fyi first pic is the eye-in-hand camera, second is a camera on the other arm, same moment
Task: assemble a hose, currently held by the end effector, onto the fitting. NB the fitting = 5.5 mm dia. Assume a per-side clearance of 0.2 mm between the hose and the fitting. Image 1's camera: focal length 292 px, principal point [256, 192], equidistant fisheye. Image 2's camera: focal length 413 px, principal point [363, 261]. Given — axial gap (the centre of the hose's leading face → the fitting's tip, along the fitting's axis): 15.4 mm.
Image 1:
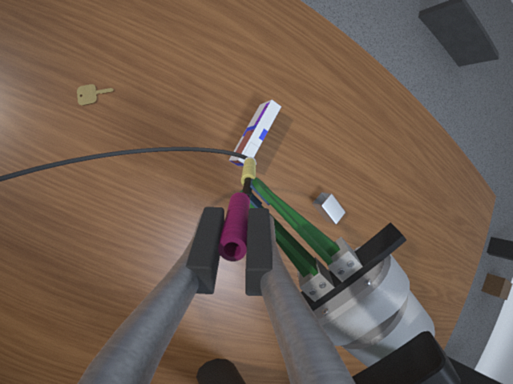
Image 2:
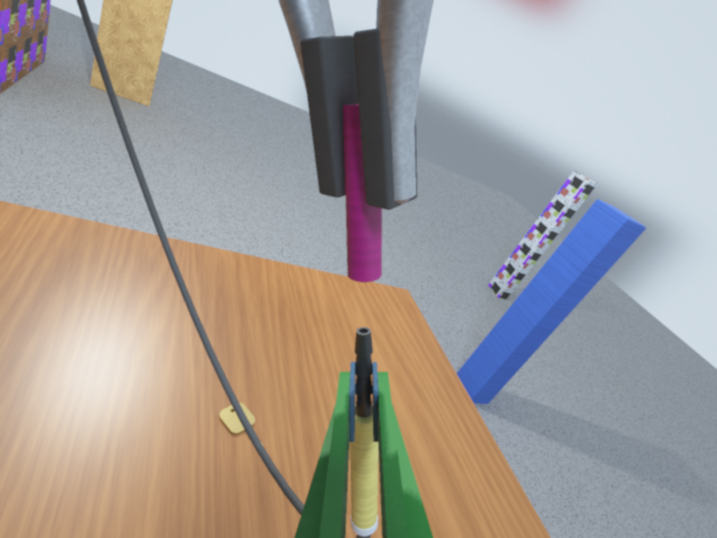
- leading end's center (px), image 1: [239, 201]
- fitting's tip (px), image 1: [246, 197]
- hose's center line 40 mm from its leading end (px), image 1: [233, 241]
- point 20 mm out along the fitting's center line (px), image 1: [245, 212]
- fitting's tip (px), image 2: [363, 330]
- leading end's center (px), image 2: [364, 275]
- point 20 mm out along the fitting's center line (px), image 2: [363, 266]
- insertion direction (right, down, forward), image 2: [0.00, 0.93, 0.37]
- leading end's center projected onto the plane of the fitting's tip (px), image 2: [364, 322]
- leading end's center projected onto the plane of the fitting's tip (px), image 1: [241, 191]
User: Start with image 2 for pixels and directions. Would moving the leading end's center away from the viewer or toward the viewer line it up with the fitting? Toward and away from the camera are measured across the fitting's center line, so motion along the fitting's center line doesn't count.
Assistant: toward
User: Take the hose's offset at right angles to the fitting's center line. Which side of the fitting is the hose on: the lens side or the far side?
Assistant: the far side
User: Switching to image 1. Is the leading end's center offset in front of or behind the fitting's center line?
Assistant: in front
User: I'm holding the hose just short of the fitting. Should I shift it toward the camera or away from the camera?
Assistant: I should shift it away from the camera.
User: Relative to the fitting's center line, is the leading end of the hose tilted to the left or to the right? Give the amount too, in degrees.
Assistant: 0°
